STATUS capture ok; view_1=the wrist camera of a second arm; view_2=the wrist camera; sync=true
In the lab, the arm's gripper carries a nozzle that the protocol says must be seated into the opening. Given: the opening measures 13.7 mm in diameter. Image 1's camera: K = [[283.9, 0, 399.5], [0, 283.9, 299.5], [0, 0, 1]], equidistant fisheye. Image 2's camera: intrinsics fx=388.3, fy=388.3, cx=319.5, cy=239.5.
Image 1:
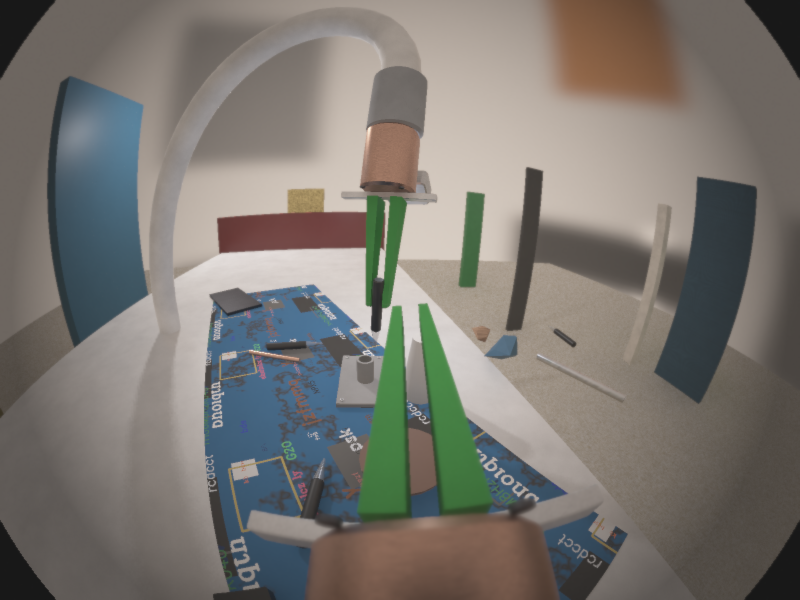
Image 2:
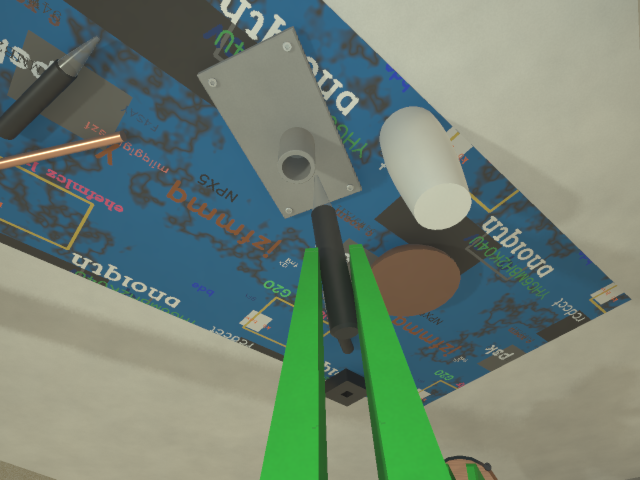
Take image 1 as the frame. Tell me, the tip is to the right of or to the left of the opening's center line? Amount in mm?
right, 10 mm
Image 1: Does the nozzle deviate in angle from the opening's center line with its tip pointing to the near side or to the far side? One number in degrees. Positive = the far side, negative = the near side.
11
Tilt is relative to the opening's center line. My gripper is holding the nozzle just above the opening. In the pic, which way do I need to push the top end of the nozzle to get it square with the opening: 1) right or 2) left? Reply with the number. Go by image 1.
2
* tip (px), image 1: (374,347)
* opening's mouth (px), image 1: (365,358)
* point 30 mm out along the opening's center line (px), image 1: (365,333)
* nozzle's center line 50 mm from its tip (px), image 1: (377,305)
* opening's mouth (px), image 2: (296,167)
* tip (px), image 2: (316,176)
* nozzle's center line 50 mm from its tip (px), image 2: (333,266)
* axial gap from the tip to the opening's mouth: 14 mm
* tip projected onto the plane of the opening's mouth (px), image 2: (315,161)
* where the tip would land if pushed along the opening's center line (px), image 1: (374,359)
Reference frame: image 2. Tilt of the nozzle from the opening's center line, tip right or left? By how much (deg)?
left, 6°
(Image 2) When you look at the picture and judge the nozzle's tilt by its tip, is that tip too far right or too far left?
The tip is too far left.
